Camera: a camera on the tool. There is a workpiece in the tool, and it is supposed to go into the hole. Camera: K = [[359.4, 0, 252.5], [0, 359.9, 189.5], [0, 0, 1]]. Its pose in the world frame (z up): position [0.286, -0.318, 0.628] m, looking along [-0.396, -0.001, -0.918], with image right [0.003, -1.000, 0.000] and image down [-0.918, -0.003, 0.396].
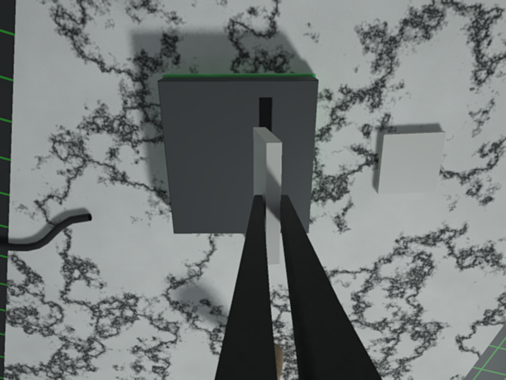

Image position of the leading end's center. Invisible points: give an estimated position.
[259, 176]
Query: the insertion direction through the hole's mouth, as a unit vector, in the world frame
[0.00, 0.00, -1.00]
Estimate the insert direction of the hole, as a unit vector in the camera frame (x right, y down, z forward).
[0.00, -0.40, 0.92]
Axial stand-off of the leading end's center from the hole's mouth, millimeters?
Unclear when looking along the axis: probably 52 to 73 mm. A side view would settle it.
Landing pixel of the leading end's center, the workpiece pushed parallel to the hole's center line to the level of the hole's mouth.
[257, 138]
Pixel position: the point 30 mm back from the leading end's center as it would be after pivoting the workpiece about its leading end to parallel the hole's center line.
[260, 208]
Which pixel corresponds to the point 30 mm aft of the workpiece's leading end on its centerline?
[269, 198]
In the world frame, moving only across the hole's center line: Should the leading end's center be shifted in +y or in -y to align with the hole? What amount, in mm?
-y, 4.2 mm
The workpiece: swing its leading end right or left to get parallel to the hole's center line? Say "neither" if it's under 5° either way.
right
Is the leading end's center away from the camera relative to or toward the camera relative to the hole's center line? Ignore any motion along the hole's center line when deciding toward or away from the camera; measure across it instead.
away
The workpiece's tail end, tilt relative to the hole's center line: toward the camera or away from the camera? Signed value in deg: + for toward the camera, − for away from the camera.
6
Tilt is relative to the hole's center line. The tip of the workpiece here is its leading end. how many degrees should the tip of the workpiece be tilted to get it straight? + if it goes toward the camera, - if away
+6°
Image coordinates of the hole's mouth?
[265, 135]
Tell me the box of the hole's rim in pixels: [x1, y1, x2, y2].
[258, 97, 271, 171]
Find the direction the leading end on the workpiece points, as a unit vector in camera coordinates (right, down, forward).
[-0.10, -0.28, 0.95]
